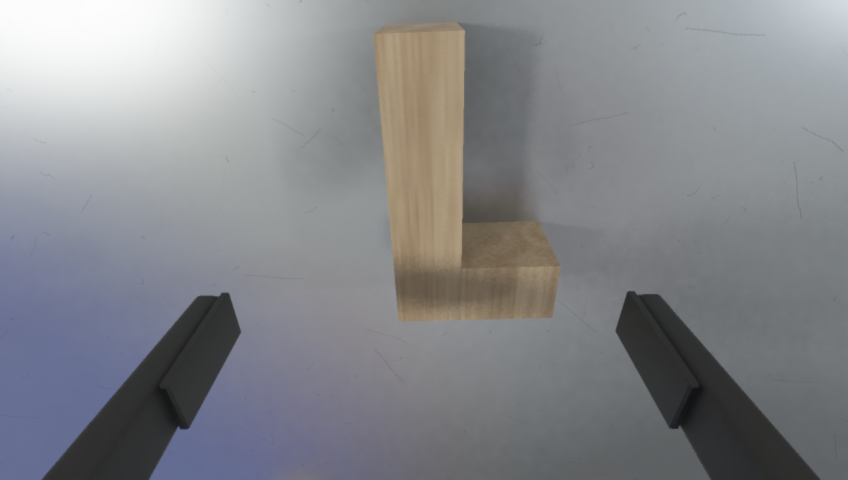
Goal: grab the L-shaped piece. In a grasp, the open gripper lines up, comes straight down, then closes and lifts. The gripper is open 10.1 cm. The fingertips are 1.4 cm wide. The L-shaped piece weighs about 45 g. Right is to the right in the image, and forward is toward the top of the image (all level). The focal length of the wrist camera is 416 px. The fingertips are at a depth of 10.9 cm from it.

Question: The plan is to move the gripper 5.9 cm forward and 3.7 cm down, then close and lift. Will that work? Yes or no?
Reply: Yes

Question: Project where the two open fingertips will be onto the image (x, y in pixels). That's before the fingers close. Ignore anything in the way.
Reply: (238, 49) and (616, 46)
